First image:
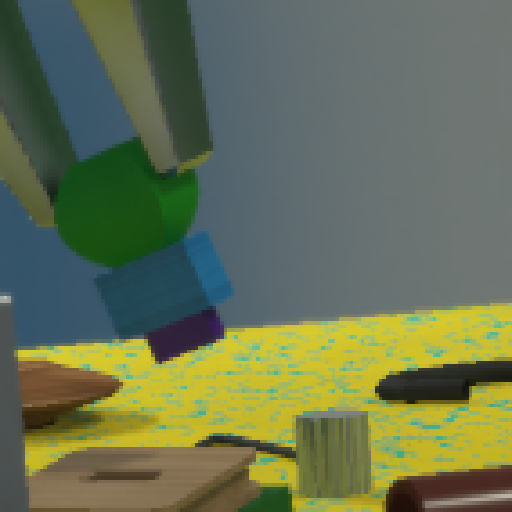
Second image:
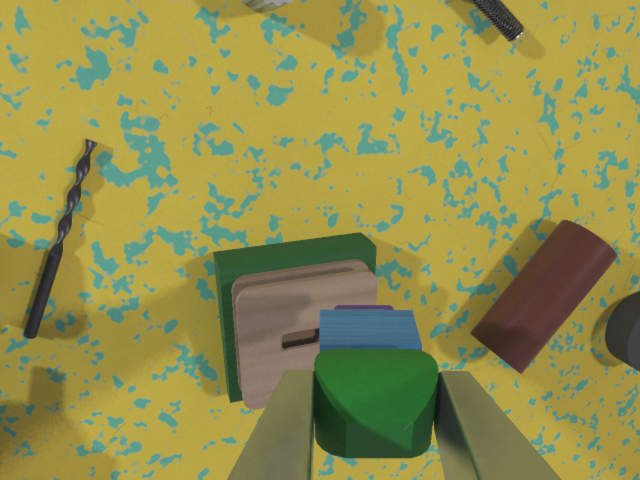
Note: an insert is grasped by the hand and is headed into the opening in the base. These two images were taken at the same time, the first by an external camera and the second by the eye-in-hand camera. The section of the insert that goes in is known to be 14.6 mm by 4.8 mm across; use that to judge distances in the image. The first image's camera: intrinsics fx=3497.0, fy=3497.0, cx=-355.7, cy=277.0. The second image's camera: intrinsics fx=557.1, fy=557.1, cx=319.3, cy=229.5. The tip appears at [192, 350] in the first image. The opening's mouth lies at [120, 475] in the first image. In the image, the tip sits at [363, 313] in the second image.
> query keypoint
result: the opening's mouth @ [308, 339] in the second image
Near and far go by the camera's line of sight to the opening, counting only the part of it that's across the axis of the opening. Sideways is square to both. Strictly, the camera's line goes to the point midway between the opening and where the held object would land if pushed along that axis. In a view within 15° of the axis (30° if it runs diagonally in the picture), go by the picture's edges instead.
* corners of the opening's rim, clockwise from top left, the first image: [78, 479], [92, 471], [163, 471], [149, 479]
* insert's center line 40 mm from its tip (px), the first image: [106, 157]
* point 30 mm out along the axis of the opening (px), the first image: [96, 320]
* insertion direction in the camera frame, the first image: [0.17, 0.97, 0.18]
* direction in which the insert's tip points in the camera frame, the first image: [0.40, 0.92, -0.03]
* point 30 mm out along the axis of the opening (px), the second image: [344, 412]
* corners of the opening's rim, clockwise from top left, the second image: [282, 336], [334, 326], [334, 342], [282, 352]
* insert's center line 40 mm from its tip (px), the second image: [378, 435]
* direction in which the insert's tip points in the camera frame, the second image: [0.01, -0.41, 0.91]
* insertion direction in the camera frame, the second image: [-0.30, -0.40, 0.87]
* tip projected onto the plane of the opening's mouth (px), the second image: [337, 276]
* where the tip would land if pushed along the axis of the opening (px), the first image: [206, 446]
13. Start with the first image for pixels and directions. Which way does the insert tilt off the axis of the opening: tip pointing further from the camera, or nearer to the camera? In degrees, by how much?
nearer, 10°
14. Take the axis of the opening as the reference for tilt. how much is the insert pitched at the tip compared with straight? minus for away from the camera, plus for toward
+10°
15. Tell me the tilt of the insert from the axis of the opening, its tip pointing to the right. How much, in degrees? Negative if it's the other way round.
15
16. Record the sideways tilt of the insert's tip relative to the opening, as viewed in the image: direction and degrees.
Right, 15°
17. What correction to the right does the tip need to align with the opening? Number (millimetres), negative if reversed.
-17
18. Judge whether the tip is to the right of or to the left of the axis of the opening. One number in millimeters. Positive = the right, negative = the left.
17
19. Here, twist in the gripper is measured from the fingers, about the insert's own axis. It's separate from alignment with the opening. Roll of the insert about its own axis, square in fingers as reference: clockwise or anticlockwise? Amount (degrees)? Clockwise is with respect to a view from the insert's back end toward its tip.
0°
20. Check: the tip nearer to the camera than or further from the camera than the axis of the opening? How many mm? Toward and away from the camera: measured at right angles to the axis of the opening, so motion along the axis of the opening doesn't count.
further, 13 mm
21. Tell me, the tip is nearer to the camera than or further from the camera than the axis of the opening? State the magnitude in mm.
further, 13 mm
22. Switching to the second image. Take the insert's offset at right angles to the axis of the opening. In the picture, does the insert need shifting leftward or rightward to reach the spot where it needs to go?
It needs shifting leftward.
